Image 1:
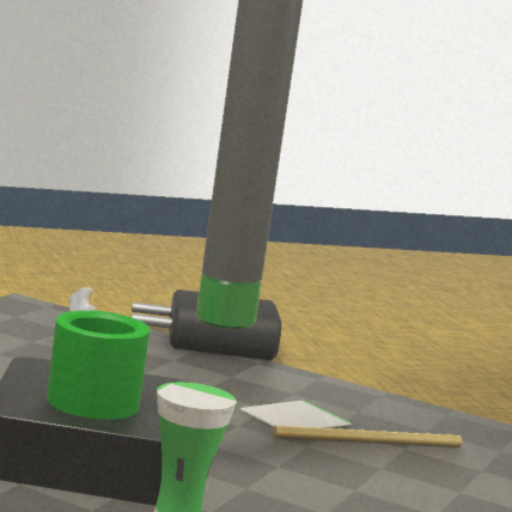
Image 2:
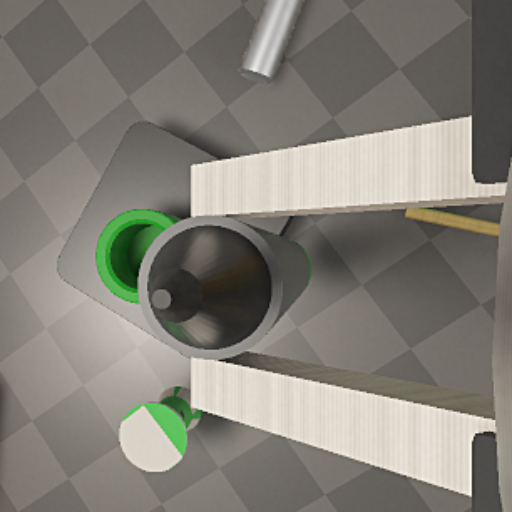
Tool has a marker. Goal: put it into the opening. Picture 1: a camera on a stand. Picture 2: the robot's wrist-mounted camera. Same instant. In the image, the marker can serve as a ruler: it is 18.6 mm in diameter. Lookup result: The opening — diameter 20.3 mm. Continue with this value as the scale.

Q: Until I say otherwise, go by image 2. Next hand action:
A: Shift the marker 40.6 mm left and 3.7 mm up in the image. Then push it straight in.
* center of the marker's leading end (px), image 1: (225, 321)
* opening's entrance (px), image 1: (102, 323)
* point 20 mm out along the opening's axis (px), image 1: (110, 260)
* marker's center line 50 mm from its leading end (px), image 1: (247, 163)
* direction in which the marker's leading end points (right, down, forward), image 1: [-0.07, 0.95, 0.30]
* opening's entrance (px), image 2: (140, 256)
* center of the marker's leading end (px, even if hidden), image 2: (278, 269)
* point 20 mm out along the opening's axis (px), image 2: (123, 256)
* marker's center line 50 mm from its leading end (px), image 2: (261, 273)
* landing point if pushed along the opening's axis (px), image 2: (278, 269)
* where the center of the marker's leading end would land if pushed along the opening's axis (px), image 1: (224, 325)

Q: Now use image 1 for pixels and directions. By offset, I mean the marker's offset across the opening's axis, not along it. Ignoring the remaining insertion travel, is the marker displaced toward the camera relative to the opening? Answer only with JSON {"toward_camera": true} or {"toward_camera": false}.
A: {"toward_camera": false}
